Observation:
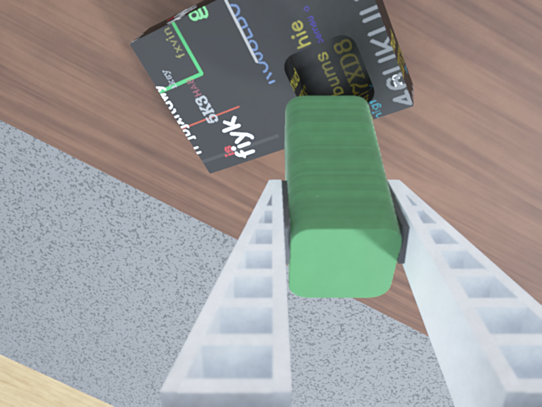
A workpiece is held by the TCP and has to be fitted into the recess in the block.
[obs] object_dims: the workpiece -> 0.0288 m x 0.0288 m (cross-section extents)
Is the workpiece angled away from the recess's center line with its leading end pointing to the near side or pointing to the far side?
Near side

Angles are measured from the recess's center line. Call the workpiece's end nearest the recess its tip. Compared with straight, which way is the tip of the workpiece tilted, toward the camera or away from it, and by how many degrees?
Toward the camera, 4°

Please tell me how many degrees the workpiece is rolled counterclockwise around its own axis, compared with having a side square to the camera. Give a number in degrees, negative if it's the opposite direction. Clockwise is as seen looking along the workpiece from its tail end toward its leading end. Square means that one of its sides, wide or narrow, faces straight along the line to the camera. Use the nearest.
-10

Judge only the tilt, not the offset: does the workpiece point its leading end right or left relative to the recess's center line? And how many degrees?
Left, 13°

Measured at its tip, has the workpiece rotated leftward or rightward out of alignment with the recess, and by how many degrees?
Leftward, 13°

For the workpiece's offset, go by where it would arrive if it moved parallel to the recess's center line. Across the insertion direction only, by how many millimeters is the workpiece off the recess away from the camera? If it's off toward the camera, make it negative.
+7.6 mm

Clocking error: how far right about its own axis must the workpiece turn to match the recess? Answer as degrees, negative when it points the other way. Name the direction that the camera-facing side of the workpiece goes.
-27

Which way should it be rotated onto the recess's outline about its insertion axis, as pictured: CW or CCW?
CCW

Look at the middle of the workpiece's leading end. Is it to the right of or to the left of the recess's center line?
Right

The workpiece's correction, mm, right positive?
-3.8 mm
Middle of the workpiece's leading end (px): (325, 130)
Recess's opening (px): (329, 80)
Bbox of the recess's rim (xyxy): [278, 29, 379, 124]
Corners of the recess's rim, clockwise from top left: (278, 59), (350, 29), (379, 100), (310, 124)
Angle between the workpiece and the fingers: 17°
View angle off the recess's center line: 24°
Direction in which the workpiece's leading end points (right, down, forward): [0.00, -0.69, 0.73]
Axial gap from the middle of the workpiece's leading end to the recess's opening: 25.4 mm
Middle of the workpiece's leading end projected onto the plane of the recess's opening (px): (333, 100)
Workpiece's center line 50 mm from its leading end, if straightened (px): (302, 215)
